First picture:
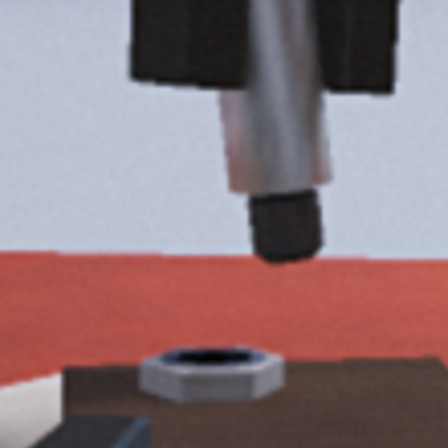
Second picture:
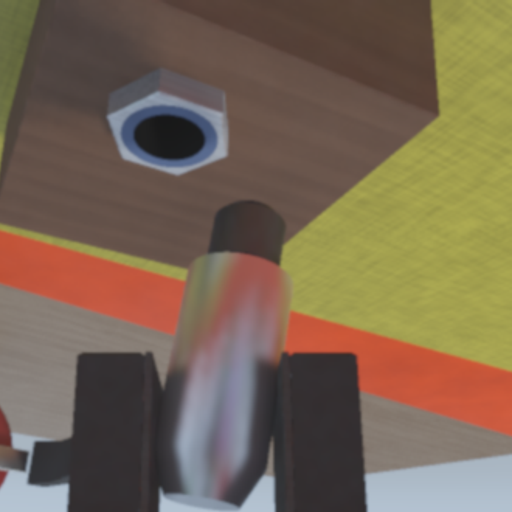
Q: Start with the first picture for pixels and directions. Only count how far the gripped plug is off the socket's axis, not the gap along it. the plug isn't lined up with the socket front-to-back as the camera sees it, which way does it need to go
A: forward, toward the camera
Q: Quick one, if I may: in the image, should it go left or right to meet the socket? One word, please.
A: left
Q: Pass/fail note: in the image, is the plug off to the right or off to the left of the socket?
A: Off to the right
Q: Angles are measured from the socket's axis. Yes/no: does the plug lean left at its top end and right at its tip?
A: yes
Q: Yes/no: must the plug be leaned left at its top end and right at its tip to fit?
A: no
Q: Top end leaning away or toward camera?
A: toward
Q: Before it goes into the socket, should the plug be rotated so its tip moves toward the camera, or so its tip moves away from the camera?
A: It should be rotated so its tip moves toward the camera.
